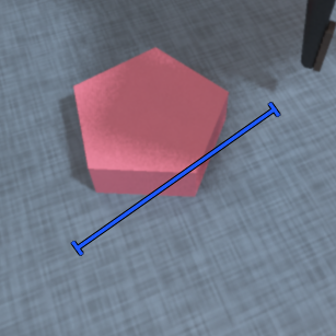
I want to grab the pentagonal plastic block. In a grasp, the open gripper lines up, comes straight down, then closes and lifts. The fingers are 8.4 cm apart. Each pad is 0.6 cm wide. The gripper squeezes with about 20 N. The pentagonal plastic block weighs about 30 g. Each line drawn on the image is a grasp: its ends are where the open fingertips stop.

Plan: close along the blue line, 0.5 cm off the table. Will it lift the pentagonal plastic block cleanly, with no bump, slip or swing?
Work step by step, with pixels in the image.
Open fingertips: [77, 248] and [274, 109]
Way in: clear.
The fingers overlap it by 1.2 cm from their tips.
They meet a corner or a slope.
That's too steep for friction to hold.
Answer: No
